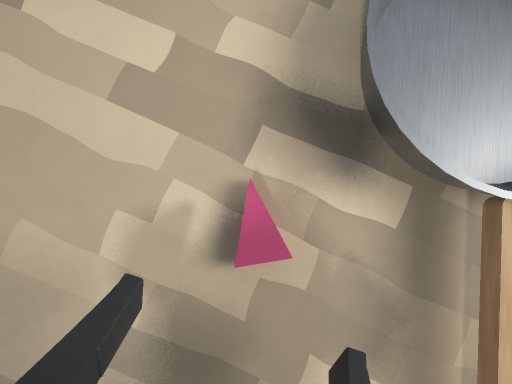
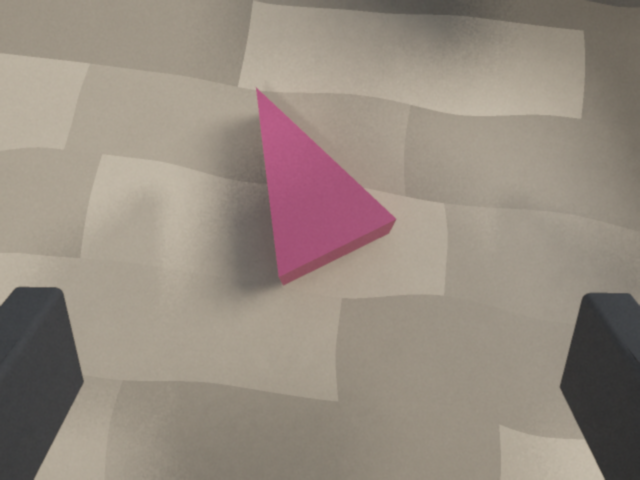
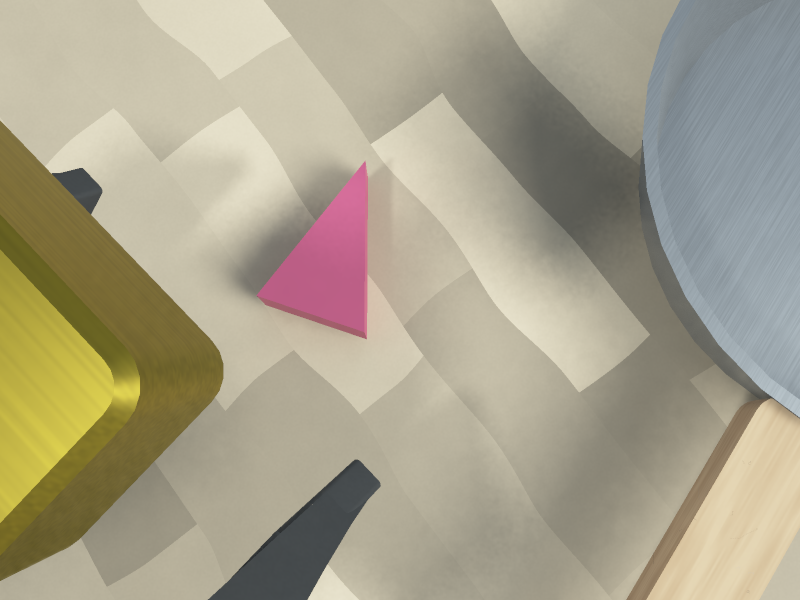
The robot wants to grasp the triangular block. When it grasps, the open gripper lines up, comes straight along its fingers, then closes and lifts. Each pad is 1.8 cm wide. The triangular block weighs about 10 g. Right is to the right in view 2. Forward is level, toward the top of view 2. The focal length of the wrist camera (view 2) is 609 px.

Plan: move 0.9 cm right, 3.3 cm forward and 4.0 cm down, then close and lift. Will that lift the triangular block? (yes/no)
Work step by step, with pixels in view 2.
Open fingertips: [189, 207] and [531, 210]
Their height above the table: 1.4 cm
Way in: clear.
The fingers overlap it by 1.1 cm from their tips.
Width at the pads: 3.0 cm
Once gripped, the pads press on it about 5° from head-on.
Weight: about 10 g
Center of mass: [310, 200]
The pads can hold that.
Answer: yes

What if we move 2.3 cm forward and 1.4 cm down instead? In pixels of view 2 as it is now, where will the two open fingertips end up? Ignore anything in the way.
[112, 224] and [531, 228]
